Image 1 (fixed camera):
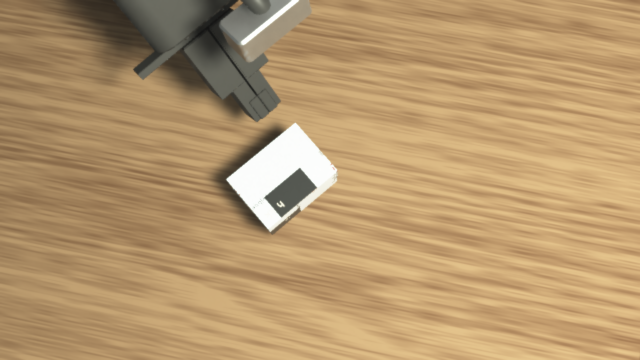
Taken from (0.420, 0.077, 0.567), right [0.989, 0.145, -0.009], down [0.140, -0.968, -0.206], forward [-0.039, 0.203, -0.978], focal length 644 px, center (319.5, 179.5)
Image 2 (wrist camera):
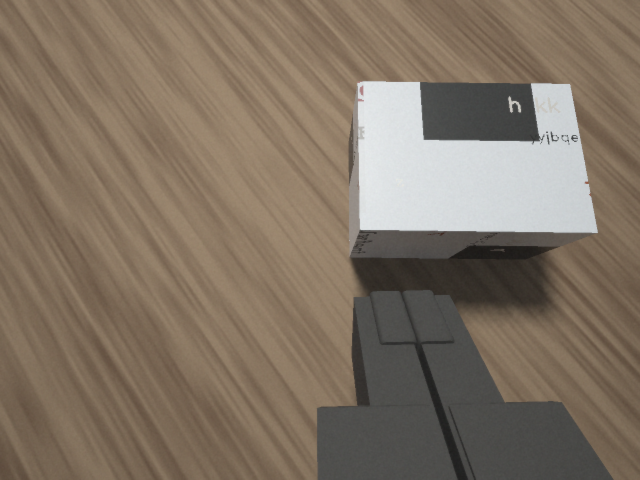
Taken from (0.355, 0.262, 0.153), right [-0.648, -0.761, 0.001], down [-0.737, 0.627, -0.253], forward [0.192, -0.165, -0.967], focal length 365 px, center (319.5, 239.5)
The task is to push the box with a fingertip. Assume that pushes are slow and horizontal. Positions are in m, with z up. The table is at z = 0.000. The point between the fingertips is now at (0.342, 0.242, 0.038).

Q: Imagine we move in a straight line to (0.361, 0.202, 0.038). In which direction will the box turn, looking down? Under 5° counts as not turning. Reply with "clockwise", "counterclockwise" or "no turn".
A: no turn
